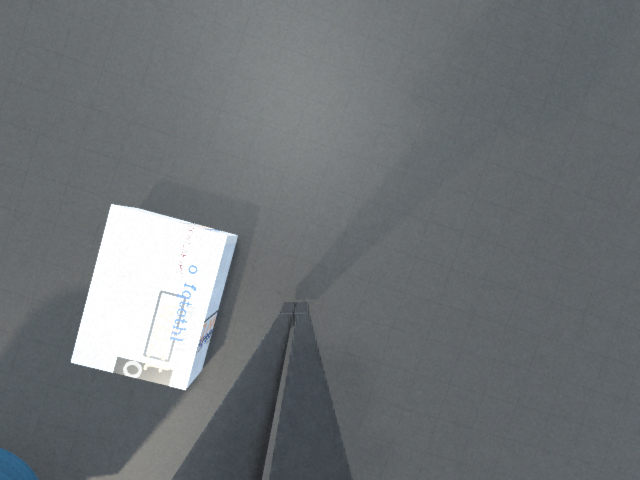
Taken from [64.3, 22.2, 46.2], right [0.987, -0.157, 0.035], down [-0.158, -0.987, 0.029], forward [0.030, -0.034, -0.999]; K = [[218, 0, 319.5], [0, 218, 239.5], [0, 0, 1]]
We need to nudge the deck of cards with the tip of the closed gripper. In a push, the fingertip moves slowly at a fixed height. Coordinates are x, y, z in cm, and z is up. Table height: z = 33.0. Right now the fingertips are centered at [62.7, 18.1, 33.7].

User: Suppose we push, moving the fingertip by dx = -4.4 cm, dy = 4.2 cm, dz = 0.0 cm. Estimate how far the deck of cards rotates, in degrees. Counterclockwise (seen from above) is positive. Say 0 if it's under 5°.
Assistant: 20
